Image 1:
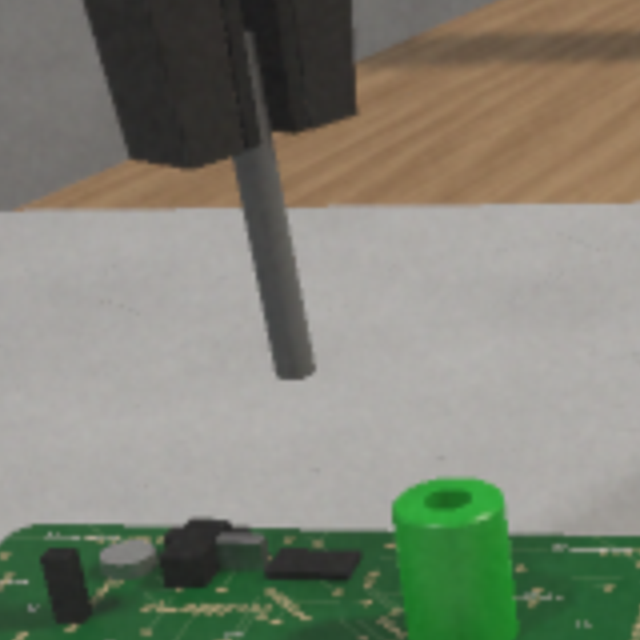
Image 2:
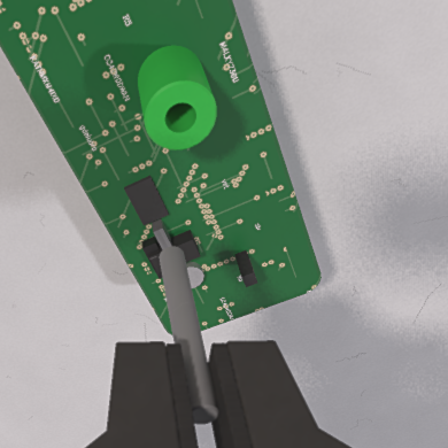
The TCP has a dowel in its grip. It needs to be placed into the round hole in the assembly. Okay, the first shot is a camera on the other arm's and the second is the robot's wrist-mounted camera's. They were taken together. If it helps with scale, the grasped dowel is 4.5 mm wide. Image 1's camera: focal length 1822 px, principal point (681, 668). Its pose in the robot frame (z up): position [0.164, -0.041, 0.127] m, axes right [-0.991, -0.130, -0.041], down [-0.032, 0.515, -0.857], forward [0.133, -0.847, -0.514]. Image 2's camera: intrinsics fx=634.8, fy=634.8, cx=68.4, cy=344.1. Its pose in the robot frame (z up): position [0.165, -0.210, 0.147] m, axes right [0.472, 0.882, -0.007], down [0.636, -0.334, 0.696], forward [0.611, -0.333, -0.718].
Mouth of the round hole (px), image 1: (447, 499)
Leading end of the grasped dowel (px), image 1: (296, 374)
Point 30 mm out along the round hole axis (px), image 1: (415, 230)
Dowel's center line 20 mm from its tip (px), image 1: (262, 198)
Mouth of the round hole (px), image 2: (180, 117)
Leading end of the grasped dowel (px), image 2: (171, 255)
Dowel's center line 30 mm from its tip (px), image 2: (195, 377)
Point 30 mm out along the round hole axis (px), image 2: (206, 213)
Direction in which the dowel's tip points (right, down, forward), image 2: [-0.01, -0.72, 0.70]
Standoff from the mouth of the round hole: 10 mm
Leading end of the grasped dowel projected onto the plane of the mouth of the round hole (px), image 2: (165, 224)
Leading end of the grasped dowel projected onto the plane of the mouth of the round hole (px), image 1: (309, 457)
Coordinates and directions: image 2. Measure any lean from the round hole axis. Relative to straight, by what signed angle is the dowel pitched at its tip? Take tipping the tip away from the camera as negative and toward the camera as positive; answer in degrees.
+2°
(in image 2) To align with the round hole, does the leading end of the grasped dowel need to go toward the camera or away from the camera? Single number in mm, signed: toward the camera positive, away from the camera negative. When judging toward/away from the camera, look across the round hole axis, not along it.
+21
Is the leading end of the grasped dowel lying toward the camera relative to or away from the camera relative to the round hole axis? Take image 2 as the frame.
Away
